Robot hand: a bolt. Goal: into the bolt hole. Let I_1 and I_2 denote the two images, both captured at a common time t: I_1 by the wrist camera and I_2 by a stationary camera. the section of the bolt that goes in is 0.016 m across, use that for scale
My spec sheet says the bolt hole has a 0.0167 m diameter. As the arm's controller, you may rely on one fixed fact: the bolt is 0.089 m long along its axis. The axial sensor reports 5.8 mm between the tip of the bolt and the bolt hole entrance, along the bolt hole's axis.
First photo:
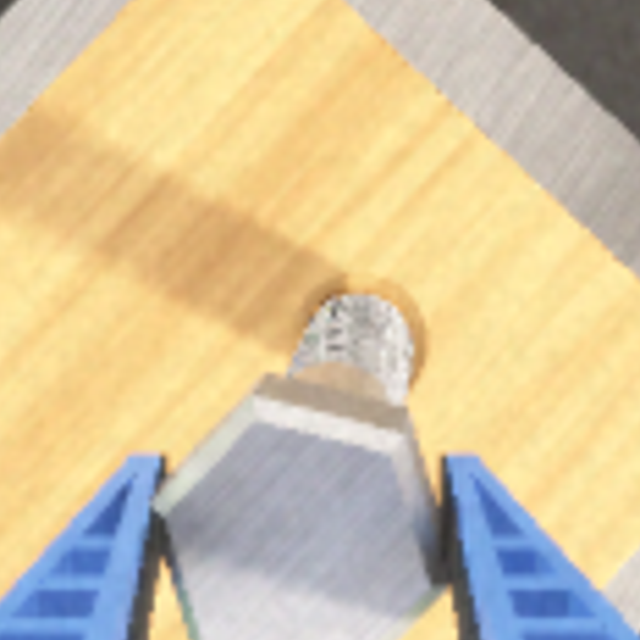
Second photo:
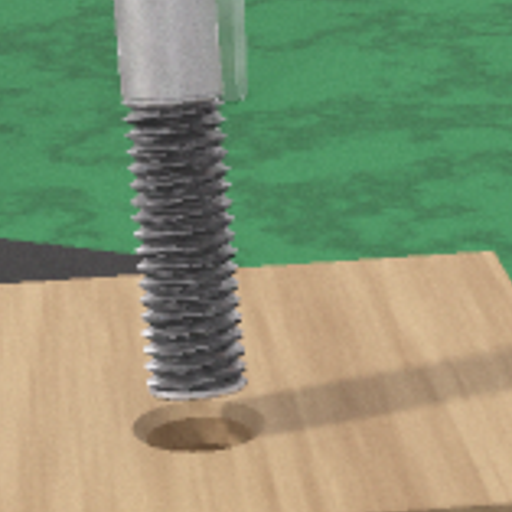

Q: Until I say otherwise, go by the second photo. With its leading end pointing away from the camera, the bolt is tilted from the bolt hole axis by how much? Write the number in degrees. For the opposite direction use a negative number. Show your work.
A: If it were straight, the bolt would be seen about 68° from end-on
It's seen about 78° from end-on
Its tail end leans 78 - 68 = 10° farther from the camera, so its leading end points closer to the camera
So: -10

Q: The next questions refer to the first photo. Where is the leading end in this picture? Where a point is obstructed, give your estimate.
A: (359, 345)

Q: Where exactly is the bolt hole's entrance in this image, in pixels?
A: (358, 342)

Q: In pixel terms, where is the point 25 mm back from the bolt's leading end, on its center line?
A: (346, 385)

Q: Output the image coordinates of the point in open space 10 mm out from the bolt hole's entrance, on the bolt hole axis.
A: (361, 346)

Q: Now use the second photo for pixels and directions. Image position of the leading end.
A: (197, 390)

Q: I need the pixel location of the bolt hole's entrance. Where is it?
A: (199, 425)

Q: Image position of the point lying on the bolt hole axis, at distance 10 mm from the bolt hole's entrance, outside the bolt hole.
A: (196, 365)

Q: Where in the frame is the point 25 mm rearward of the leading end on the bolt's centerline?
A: (184, 230)

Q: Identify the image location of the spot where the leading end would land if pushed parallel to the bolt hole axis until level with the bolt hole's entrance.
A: (199, 425)

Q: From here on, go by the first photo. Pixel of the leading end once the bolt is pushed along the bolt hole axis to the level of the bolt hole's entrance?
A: (358, 342)

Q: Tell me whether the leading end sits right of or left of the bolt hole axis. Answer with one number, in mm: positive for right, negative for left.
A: -0.1

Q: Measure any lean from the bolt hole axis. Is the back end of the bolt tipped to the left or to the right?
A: left

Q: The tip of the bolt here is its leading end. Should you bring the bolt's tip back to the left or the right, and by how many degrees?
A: The left, 6°
